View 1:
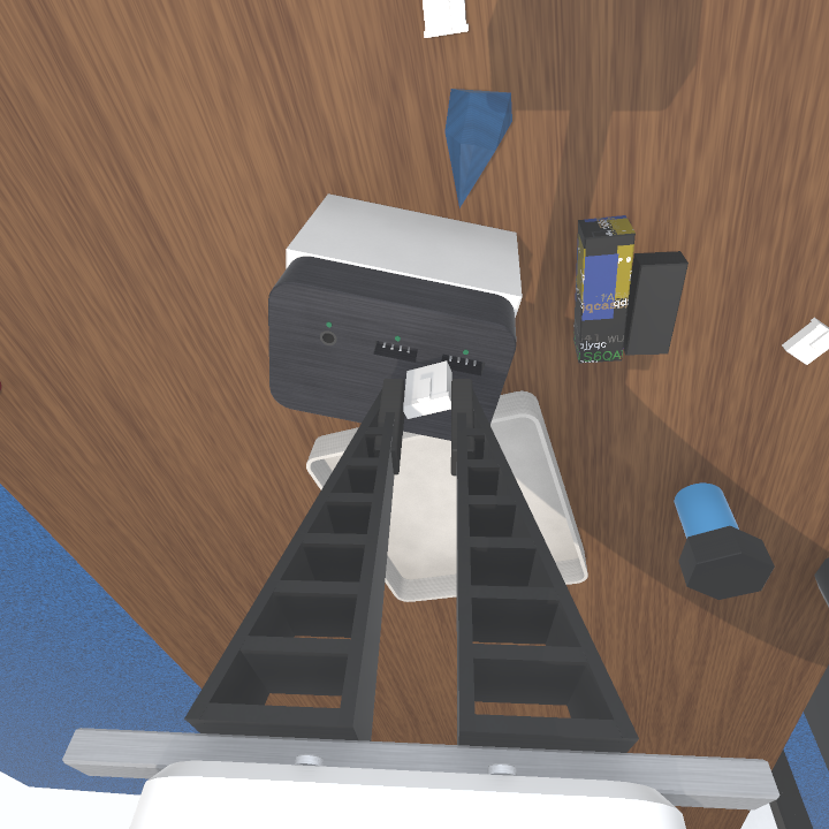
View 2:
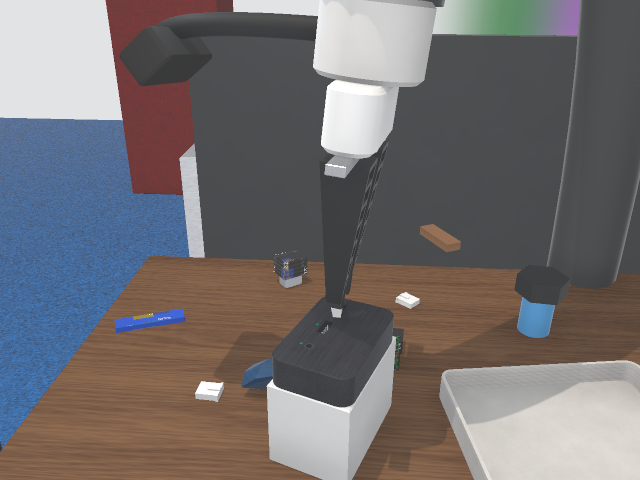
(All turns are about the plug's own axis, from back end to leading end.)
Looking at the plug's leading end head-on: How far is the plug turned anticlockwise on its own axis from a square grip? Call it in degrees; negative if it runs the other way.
-19
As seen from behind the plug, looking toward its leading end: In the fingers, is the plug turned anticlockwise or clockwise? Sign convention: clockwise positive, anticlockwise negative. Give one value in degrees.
-19
